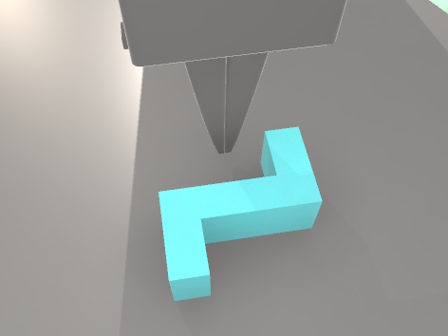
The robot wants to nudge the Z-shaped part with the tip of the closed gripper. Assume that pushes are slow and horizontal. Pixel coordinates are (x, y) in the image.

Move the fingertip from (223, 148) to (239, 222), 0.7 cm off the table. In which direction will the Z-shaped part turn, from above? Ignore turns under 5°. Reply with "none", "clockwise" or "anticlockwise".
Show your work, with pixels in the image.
In the image, it goes mostly down.
The center of mass is at (238, 210). Projected to the push's height, it's at (238, 217).
The push's line passes through the center of mass.
Pushing down, through the center of mass, slides it with almost no turn.
Answer: none
